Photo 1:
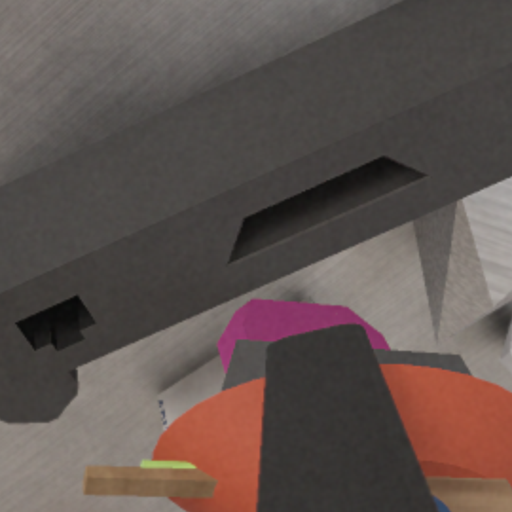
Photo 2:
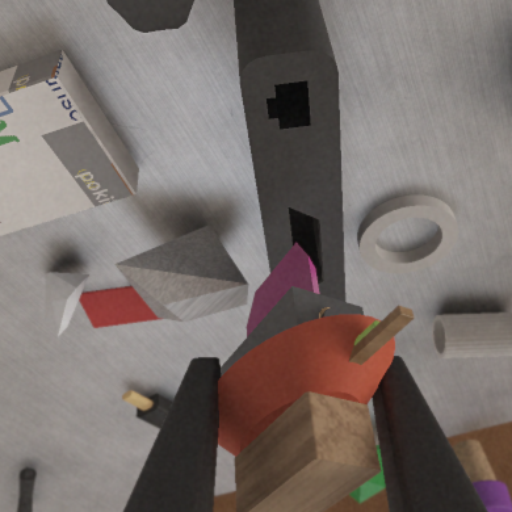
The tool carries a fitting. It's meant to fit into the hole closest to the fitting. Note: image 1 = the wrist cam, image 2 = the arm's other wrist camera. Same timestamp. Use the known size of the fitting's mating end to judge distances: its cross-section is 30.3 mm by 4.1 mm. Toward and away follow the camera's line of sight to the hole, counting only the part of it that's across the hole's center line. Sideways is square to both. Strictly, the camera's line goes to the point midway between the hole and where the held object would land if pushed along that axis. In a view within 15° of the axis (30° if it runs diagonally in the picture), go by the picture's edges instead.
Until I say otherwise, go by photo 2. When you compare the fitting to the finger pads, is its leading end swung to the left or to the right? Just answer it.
left
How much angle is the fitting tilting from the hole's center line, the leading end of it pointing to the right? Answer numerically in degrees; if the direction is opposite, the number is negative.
0.0
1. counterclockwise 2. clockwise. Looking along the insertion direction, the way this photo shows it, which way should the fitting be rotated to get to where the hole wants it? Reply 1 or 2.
1
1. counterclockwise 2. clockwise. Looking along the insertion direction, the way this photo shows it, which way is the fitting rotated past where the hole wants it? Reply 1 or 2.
2
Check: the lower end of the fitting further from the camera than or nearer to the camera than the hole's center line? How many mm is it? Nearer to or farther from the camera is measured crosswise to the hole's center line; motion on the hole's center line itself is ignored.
nearer, 10.7 mm
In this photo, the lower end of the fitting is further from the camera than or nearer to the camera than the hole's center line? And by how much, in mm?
nearer, 10.7 mm
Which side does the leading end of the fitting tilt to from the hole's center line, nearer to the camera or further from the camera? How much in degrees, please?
0.0°
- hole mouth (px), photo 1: x=320, y=205
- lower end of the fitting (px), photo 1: x=298, y=309
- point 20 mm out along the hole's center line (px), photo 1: x=355, y=271
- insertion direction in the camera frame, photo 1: [-0.17, -0.56, 0.81]
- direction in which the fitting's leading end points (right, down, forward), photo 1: [-0.17, -0.56, 0.81]
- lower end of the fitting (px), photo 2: x=279, y=269
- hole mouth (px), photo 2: x=307, y=253
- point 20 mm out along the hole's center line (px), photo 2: x=316, y=311
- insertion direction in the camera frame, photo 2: [-0.08, -0.70, 0.71]
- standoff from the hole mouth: 13.4 mm
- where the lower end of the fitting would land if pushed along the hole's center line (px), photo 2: x=275, y=231
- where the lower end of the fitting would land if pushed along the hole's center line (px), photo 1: x=279, y=263
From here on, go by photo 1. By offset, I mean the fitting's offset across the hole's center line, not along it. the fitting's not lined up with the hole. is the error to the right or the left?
to the left
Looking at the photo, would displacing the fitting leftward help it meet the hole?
No
